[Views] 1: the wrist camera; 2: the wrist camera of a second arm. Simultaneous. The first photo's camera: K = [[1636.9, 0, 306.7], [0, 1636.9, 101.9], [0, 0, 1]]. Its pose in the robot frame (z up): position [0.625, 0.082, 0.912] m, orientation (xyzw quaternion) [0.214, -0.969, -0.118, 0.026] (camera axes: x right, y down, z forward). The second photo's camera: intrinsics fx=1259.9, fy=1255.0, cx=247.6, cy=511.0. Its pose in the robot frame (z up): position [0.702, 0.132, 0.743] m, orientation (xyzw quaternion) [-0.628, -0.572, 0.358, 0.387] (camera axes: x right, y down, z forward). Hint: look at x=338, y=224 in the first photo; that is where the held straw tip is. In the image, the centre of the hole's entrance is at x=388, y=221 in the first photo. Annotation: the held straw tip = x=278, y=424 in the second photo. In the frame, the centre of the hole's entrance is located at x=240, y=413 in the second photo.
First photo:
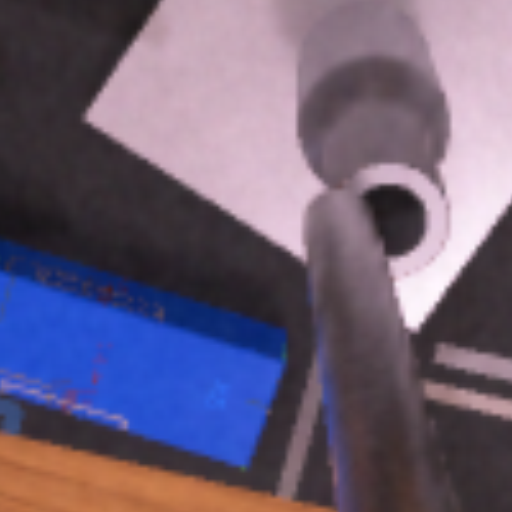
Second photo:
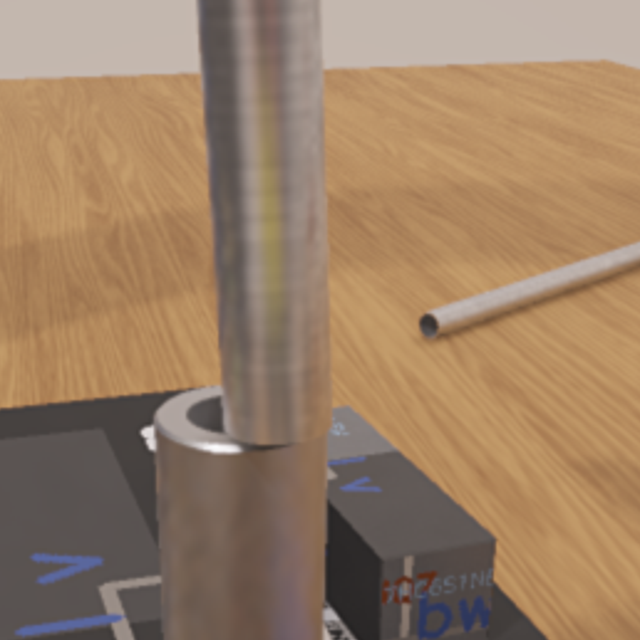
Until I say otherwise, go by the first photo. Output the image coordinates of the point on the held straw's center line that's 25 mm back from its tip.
x=350, y=282
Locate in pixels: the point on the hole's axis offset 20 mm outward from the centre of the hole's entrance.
x=396, y=270
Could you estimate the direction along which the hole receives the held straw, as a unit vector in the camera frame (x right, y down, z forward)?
[0.00, -0.24, 0.97]
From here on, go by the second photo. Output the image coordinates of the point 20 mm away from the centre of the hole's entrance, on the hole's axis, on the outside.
x=238, y=212
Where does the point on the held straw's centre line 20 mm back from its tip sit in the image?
x=268, y=212
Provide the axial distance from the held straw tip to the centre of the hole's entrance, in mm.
1.3
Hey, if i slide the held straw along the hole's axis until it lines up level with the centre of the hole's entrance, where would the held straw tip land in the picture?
x=278, y=436
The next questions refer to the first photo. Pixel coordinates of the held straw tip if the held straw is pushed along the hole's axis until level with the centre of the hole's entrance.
x=338, y=221
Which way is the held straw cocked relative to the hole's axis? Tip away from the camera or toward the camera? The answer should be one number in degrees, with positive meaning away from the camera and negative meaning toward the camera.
1
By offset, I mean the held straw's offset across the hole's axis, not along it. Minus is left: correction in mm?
7.0 mm
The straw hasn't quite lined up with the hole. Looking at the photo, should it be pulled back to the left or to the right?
It should be pulled back to the right.
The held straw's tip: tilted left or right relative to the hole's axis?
left
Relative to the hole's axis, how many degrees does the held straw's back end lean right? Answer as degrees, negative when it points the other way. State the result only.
2
